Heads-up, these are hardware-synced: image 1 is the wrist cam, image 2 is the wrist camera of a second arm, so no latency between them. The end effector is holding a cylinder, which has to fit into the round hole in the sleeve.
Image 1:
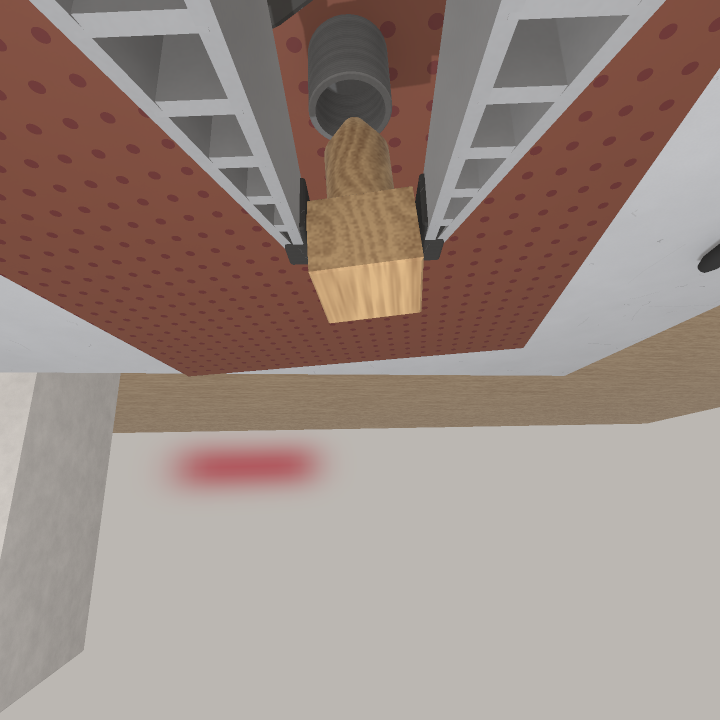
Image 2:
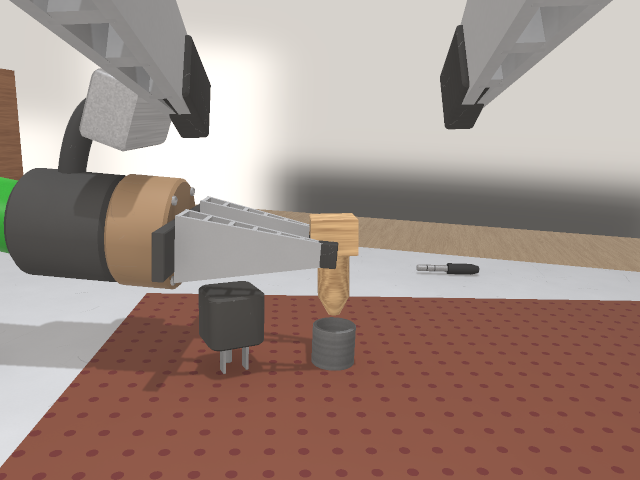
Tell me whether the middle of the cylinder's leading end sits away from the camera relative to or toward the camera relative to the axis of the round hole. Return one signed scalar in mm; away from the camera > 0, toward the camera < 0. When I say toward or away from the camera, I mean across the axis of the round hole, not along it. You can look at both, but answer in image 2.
0.7

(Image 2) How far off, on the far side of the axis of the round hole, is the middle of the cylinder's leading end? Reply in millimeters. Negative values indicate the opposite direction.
0.7

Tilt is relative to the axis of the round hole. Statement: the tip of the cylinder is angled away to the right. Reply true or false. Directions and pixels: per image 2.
true

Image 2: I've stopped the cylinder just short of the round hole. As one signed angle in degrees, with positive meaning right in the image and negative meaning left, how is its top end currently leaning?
-3.4°

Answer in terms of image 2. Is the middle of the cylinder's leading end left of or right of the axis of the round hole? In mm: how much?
Left, 0.6 mm

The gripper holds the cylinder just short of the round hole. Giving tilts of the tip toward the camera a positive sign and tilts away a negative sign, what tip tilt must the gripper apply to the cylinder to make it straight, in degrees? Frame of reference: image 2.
-1.8°

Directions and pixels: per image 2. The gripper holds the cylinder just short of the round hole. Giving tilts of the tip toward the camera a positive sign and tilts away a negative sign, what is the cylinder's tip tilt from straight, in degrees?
+1.8°
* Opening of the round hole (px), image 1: (350, 112)
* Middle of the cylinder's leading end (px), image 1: (353, 127)
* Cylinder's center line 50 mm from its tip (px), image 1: (368, 275)
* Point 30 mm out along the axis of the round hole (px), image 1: (355, 196)
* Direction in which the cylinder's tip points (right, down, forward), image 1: [-0.08, -0.93, 0.37]
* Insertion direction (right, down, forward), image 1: [-0.05, -0.95, 0.31]
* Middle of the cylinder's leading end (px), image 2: (333, 313)
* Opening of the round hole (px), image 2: (334, 324)
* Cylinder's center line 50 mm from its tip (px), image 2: (332, 226)
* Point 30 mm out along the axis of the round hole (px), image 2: (336, 273)
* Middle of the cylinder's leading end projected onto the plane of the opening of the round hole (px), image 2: (333, 324)
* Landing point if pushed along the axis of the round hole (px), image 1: (352, 110)
